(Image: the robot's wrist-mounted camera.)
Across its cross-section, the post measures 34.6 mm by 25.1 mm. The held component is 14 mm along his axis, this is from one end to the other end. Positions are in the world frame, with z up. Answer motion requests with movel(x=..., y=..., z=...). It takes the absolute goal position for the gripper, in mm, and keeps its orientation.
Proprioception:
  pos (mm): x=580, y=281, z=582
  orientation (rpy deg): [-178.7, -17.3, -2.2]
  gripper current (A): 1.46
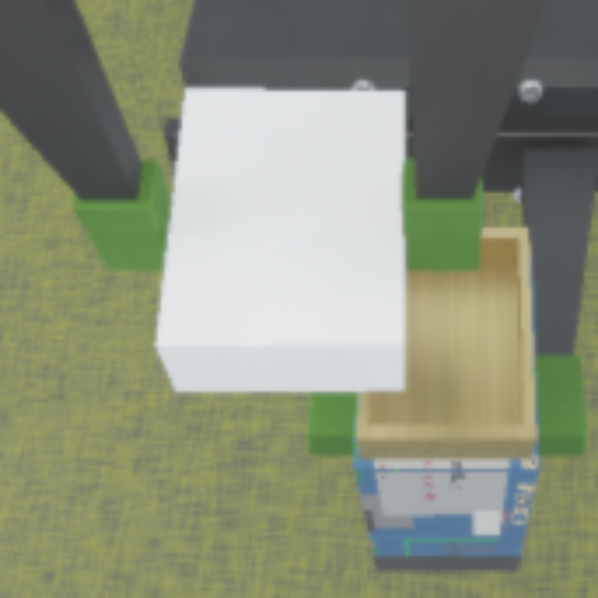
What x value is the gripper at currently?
580 mm
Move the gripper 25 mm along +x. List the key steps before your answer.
Now at x=580, y=281, z=582
Move by x=25, y=0, z=0
x: 580 + 25 = 605
y: 281 + 0 = 281
z: 582 + 0 = 582
Answer: movel(x=605, y=281, z=582)
